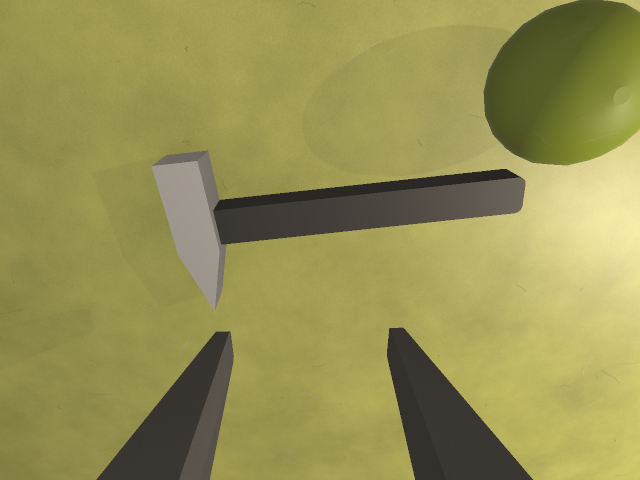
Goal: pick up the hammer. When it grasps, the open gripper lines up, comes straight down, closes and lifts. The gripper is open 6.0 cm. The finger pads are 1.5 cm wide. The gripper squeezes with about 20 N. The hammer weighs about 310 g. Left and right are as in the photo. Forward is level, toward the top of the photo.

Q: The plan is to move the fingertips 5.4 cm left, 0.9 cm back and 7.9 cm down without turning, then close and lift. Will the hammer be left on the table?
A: No
